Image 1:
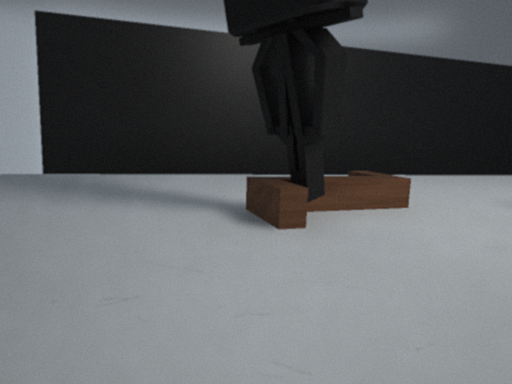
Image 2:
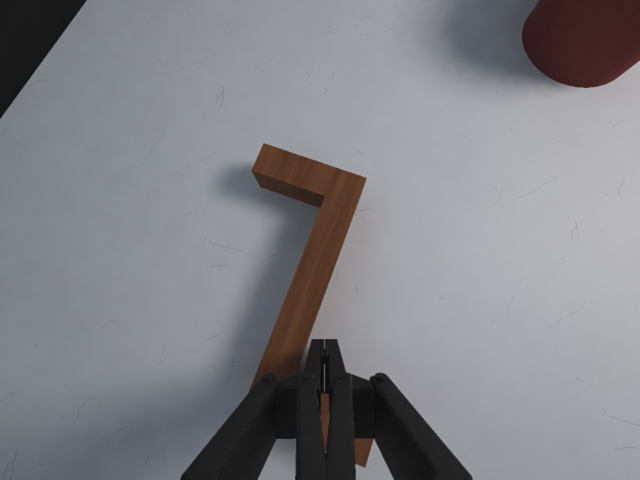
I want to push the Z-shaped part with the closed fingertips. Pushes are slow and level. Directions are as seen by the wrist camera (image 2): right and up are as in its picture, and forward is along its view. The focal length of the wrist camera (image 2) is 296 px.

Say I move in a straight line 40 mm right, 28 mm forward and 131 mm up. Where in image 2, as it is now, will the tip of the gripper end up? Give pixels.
(384, 139)

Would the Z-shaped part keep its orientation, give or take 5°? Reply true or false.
true
